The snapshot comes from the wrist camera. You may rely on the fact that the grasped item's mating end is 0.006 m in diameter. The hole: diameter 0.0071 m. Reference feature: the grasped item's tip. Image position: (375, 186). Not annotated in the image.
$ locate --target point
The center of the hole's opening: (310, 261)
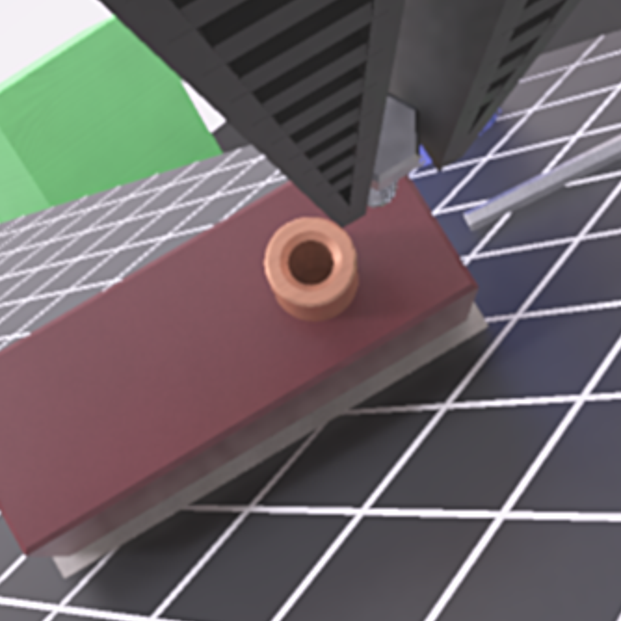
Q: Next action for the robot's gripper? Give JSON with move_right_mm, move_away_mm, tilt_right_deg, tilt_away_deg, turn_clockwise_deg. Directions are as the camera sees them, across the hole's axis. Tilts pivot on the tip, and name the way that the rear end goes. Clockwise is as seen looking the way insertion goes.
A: {"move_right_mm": -10.5, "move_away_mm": -5.8, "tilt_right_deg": 0, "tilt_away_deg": 7, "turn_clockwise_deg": 0}
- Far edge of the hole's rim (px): (307, 238)
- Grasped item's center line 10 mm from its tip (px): (376, 172)
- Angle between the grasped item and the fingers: 9.2°
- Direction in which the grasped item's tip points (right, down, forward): [0.02, -0.02, 1.00]
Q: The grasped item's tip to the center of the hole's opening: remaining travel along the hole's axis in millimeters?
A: Hard to tell from nearly end-on: about 7 to 25 mm. A look from the side would help.
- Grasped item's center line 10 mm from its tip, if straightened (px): (374, 162)
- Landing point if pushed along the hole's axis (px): (375, 214)
